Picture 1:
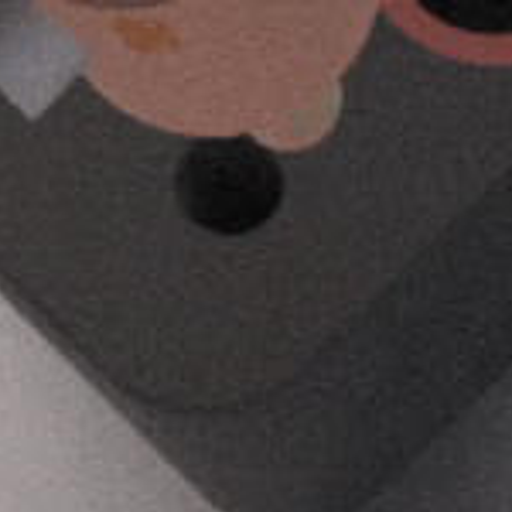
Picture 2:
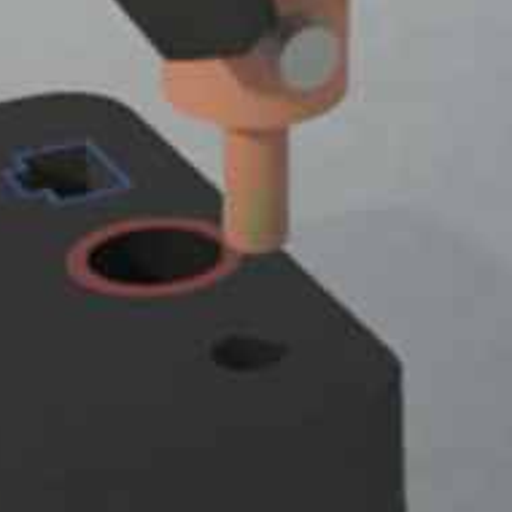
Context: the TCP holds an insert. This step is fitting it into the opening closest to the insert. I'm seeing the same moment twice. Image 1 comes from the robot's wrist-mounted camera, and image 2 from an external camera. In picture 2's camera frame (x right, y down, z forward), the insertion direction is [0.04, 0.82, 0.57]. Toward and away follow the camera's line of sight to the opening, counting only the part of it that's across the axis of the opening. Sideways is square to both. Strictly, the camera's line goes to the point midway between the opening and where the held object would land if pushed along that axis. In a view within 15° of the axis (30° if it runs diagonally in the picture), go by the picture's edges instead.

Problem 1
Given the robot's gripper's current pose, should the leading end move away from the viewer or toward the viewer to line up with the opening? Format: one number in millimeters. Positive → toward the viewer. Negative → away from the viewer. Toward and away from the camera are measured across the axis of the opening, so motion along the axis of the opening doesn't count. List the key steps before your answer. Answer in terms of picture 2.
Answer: Picture 2: leading end at (257, 237), opening at (248, 351)
Picture 1: leading end at (290, 100), opening at (231, 181)
Let g be the gap along the axis, d the offset away from picture 2's camera, and s the offset to the right in picture 2
s ≈ 1.4 mm
In picture 2 it looks 10.0 mm out along the axis: 0.89 g + 0.45 d = 10.0
In picture 1 it looks 4.8 mm across the axis (right is positive): 1.0 d - 0.03 s = 4.8
Solving: g = 8.8 mm, d = 4.8 mm
Answer: 4.8
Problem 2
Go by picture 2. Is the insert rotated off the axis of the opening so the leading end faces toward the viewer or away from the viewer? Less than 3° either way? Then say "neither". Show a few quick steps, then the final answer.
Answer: If it were straight, the insert would be seen about 65° from end-on
It's seen about 60° from end-on
Its tail end leans 65 - 60 = 5° toward the viewer, so its leading end points away from the viewer
Answer: Away
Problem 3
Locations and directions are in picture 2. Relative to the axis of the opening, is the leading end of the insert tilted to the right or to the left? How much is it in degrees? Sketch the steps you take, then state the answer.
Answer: Leading end at (257, 237)
10 mm back along its center line: (256, 134)
If it were straight, that would be at (251, 130)
The difference has a component of 4.6 px to the right
At about 11.61 px/mm, that's 4.6 / 11.61 = 0.4 mm
Its tail end leans asin(0.4 / 10) = 2° that way, so its leading end points to the left
Answer: 2° left
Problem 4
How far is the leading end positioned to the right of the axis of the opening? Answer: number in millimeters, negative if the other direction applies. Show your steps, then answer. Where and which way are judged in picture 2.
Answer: Leading end at (257, 237), opening at (248, 351)
Gap along the axis ≈ 8.7 mm
Pushed straight in, it lands at (262, 326)
Its miss has a component of 15.5 px to the right
Scale that way ≈ 11.2 px/mm
Offset = 15.5 / 11.2 = 1.4 mm
Answer: 1.4
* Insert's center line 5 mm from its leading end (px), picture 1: (267, 60)
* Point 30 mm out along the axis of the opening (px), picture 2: (228, 25)
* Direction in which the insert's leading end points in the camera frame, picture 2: [0.00, 0.76, 0.65]
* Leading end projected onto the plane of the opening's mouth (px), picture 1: (314, 171)
